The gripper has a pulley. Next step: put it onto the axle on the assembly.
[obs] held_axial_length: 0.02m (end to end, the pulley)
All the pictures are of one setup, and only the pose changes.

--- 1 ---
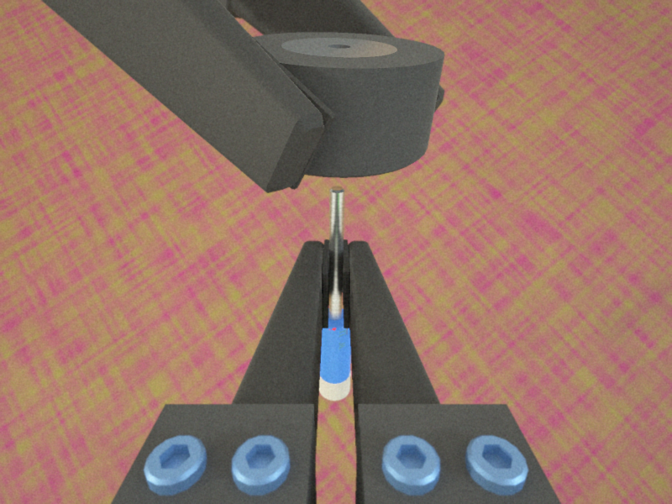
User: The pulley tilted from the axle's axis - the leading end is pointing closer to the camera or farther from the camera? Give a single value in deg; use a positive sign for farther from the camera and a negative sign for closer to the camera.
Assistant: 5.8

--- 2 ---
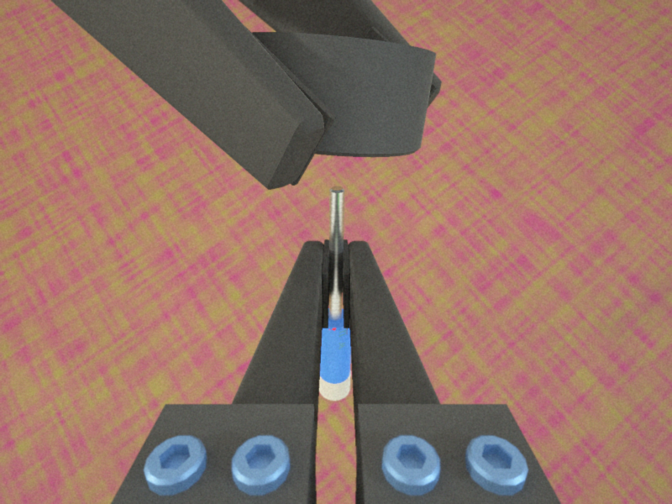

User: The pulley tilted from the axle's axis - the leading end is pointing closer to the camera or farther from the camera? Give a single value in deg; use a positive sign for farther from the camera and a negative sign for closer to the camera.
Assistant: -7.1

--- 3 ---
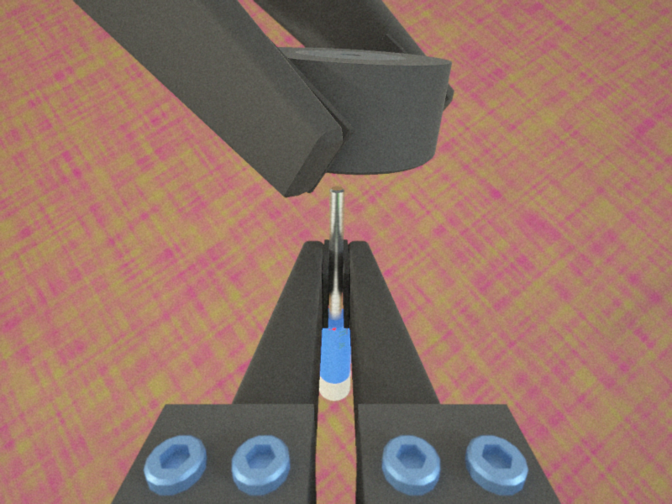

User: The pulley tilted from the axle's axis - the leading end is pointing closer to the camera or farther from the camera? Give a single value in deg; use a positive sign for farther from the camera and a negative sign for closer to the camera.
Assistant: 0.0

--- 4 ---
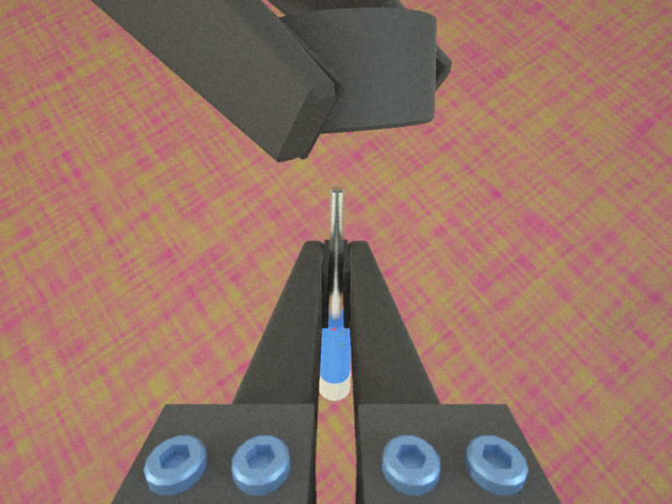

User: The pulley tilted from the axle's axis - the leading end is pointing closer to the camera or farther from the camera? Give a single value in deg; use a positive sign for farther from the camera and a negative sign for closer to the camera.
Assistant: -10.0

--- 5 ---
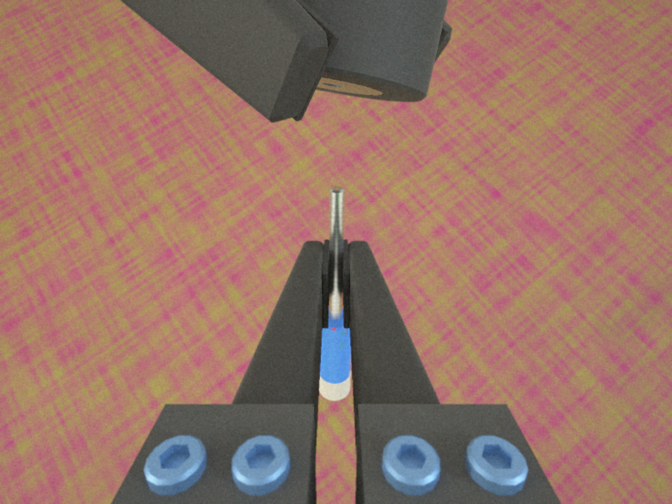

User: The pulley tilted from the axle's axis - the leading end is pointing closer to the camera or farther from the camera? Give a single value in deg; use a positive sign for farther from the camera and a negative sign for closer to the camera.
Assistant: -12.6

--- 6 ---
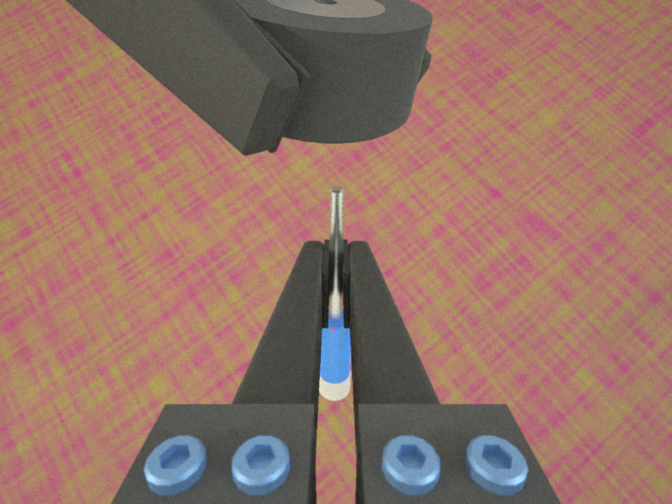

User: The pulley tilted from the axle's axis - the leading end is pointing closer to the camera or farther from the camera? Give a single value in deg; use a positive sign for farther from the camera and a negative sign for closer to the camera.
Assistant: 13.0
